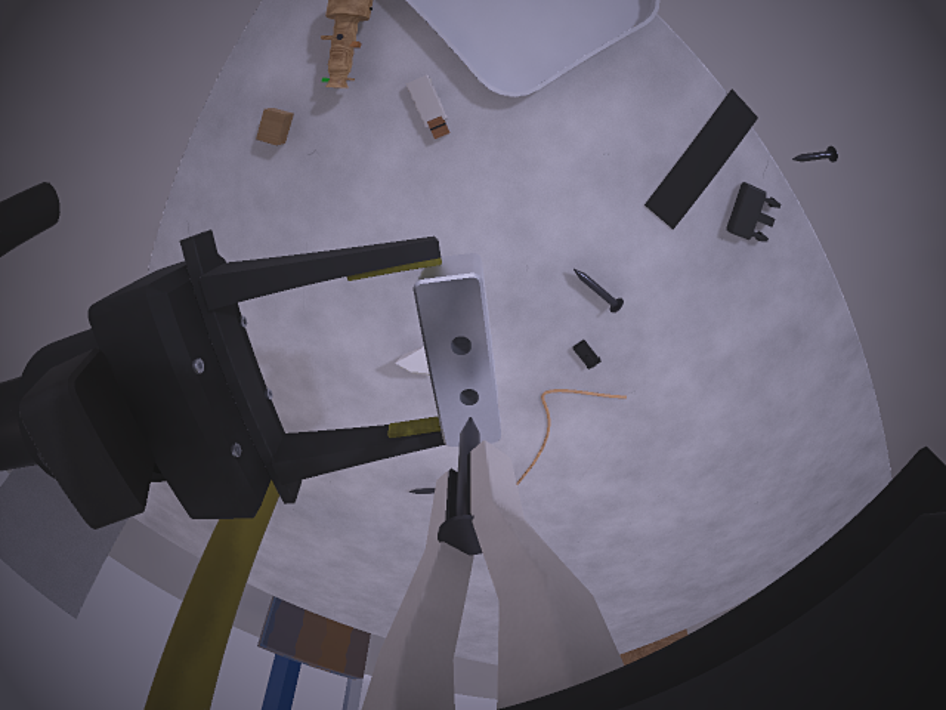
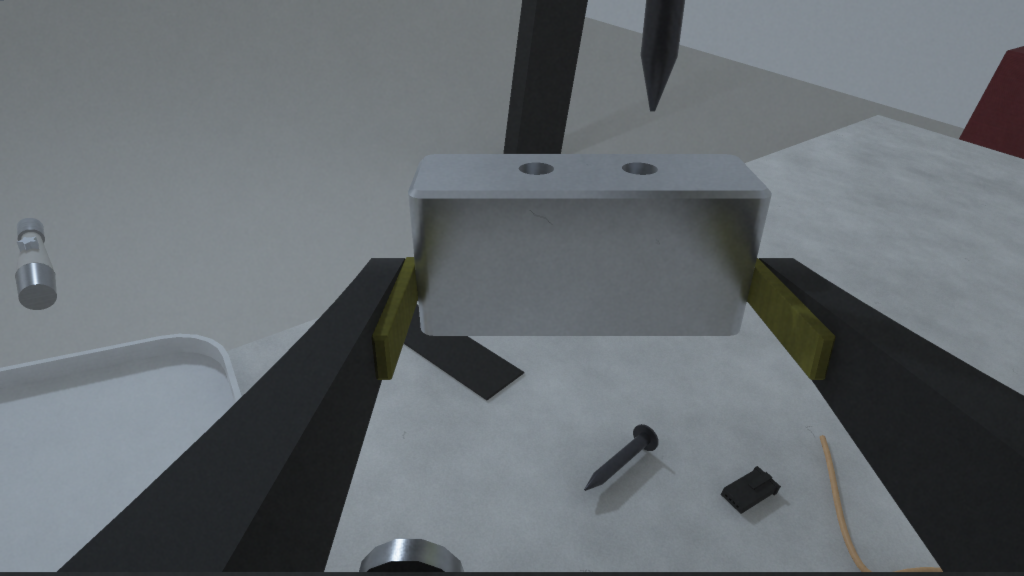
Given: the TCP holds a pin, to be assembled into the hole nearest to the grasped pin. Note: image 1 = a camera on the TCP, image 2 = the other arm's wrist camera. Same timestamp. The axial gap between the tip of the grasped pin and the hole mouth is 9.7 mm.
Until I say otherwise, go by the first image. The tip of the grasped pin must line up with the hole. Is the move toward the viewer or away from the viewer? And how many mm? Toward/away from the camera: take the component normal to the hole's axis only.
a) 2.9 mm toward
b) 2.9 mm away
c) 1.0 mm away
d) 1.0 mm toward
d

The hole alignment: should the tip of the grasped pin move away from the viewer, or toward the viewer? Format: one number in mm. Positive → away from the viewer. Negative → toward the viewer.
-1.0
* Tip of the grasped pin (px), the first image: (470, 418)
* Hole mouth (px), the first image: (469, 397)
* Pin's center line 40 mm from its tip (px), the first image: (468, 522)
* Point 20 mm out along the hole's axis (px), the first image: (467, 436)
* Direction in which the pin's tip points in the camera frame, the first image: [0.01, -0.44, 0.90]
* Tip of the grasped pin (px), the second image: (652, 111)
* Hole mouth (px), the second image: (639, 168)
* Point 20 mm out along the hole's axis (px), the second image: (653, 45)
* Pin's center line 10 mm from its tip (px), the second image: (660, 46)
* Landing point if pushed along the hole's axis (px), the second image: (645, 167)
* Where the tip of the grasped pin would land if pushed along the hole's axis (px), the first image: (471, 400)

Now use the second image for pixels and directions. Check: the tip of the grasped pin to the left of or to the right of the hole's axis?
Right
